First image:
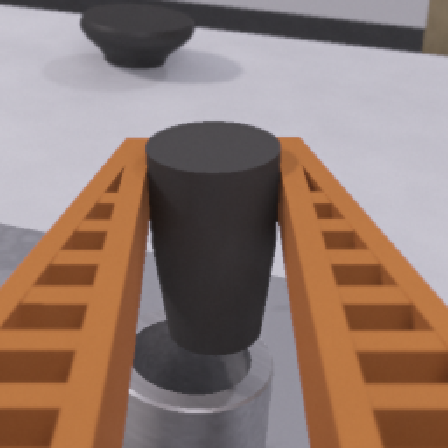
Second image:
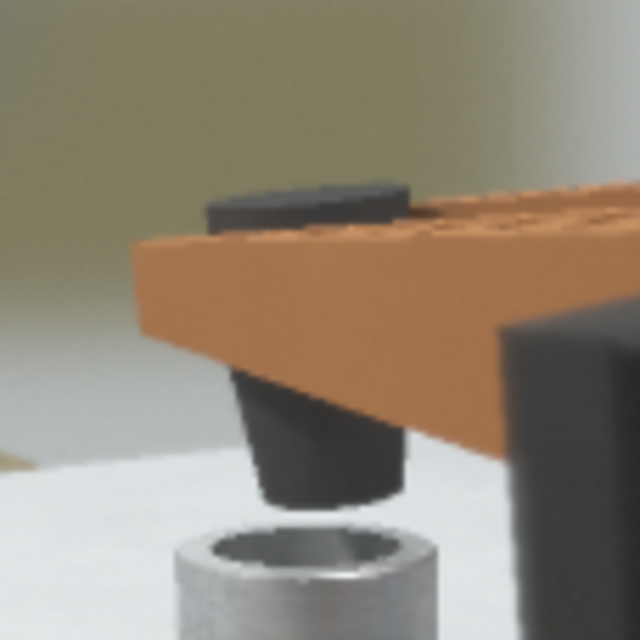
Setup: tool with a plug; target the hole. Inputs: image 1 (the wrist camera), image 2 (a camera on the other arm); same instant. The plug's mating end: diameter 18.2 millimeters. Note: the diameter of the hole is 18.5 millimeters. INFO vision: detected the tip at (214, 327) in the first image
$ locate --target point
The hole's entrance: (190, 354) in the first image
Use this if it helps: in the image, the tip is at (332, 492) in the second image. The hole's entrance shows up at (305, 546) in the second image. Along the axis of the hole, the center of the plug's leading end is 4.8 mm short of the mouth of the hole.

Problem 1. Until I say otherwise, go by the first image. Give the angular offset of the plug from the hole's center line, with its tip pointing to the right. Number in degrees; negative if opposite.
5.3

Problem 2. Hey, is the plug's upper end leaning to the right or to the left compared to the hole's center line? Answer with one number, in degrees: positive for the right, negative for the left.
-5.3

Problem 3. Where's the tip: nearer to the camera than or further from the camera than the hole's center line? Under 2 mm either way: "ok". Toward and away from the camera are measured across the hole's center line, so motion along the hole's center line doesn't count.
ok

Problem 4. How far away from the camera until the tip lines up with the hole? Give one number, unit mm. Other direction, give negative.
0

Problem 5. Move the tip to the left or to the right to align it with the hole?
left

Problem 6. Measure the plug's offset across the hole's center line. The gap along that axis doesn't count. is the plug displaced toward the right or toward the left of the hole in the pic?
toward the right

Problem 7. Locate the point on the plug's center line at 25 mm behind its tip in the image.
(213, 169)

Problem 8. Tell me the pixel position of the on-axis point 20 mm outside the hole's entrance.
(200, 231)

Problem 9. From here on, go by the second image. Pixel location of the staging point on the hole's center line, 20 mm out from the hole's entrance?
(302, 338)

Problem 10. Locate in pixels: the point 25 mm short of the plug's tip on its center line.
(310, 235)

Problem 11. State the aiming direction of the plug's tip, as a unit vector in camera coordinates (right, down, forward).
[0.10, 0.98, 0.19]

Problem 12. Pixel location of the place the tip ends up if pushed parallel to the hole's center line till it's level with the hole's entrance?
(333, 541)

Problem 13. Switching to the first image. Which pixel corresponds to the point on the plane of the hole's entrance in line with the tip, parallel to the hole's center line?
(212, 356)

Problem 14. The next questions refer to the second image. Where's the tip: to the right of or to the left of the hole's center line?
right

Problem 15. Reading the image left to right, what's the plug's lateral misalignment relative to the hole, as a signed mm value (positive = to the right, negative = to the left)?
+3 mm
